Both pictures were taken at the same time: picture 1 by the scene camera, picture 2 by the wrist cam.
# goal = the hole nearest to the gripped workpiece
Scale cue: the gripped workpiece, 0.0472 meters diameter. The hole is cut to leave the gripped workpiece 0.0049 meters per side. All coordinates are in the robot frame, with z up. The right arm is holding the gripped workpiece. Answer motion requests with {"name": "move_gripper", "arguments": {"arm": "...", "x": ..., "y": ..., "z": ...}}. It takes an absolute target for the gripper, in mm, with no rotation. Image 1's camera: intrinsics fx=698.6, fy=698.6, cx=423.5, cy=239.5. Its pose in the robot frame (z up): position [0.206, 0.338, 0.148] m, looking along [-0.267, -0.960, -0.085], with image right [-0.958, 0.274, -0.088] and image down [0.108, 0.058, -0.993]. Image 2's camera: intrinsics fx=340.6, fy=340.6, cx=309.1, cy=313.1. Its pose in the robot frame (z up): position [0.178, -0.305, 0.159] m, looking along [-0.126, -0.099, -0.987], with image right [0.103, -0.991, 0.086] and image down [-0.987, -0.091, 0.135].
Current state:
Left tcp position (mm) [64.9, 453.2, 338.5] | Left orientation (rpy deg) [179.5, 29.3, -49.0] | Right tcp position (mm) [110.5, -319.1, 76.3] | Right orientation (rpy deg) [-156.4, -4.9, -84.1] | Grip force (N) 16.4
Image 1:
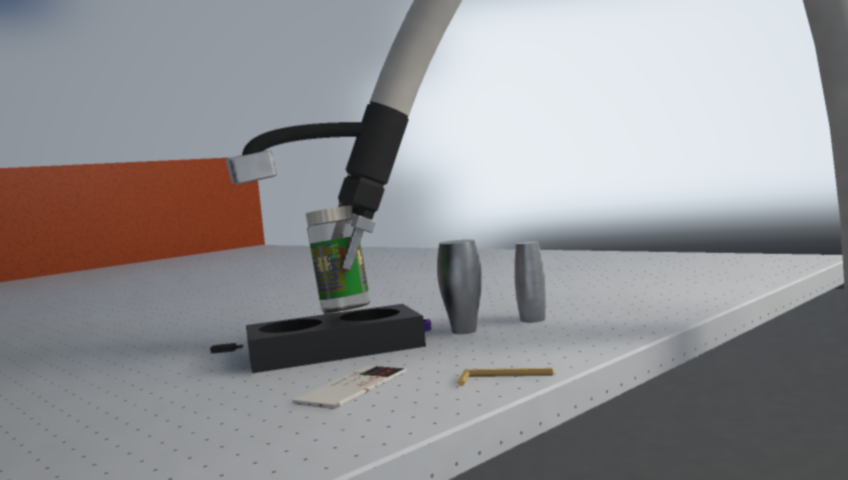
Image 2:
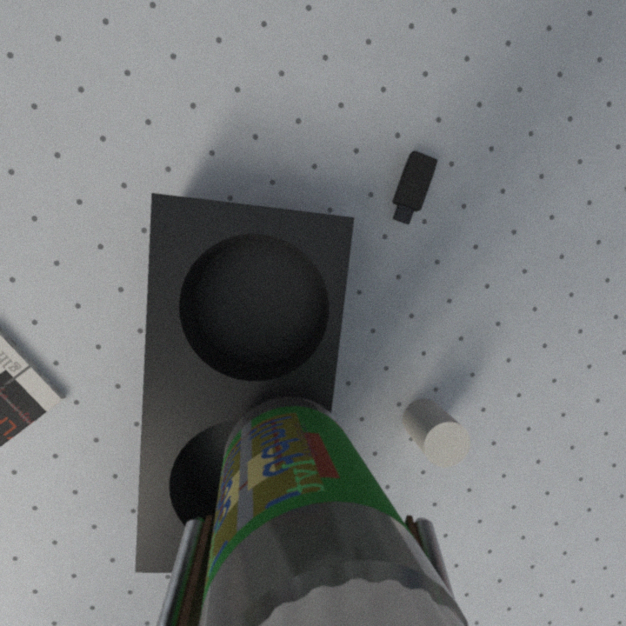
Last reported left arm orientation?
[179.5, 29.3, -49.0]

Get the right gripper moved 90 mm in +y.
{"name": "move_gripper", "arguments": {"arm": "right", "x": 110.5, "y": -229.1, "z": 76.3}}
